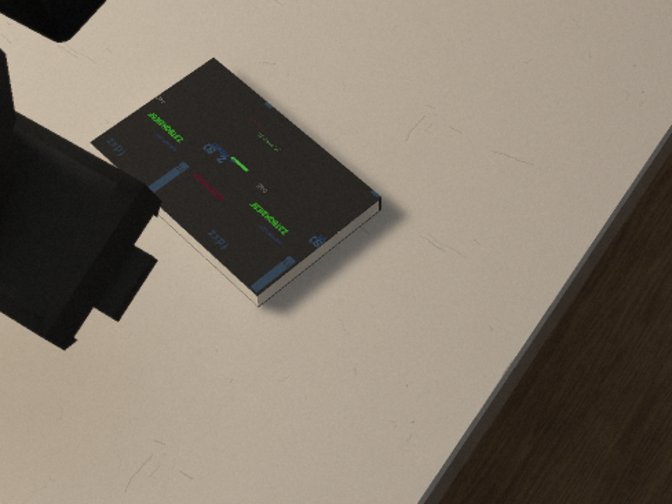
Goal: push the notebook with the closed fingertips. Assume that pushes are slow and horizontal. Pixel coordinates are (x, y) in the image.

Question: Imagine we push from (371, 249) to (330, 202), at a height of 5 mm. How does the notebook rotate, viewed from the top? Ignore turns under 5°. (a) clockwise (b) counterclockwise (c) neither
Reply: b
